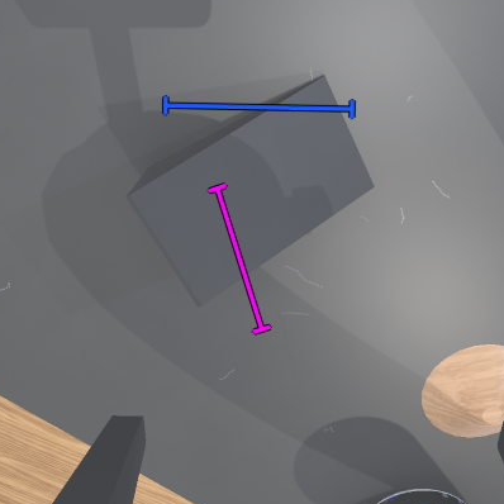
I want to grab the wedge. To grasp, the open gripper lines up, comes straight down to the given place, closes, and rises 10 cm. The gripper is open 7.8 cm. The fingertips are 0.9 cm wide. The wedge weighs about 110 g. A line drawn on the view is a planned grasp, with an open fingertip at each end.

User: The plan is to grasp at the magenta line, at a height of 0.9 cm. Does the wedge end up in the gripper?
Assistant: No.
